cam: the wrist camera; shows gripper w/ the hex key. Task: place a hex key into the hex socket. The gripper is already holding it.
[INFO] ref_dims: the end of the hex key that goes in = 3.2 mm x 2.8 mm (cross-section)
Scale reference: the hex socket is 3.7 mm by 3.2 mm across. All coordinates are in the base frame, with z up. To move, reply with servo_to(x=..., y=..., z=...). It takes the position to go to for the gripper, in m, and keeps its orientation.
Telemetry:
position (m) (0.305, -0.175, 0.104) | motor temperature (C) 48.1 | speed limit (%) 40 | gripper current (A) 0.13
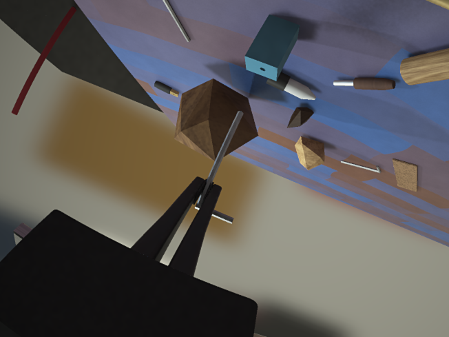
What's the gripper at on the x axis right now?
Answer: 0.305
